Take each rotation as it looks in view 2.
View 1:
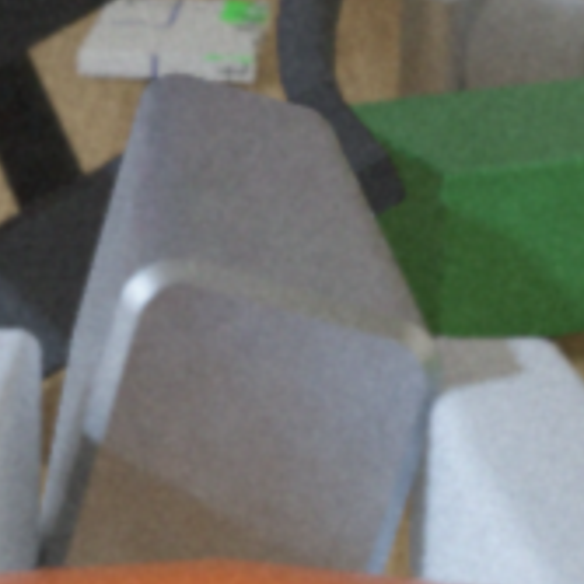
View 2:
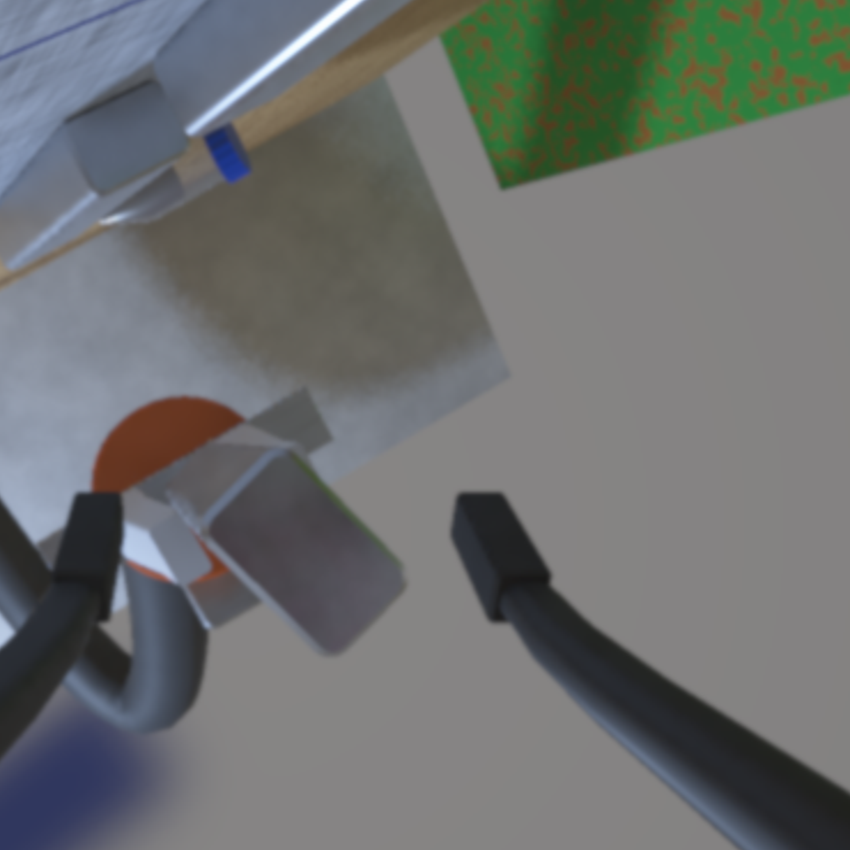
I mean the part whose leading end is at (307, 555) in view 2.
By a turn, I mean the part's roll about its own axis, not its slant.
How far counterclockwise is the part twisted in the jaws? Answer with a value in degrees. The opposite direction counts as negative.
15.2

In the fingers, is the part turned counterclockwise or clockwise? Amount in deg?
Counterclockwise, 15.2°
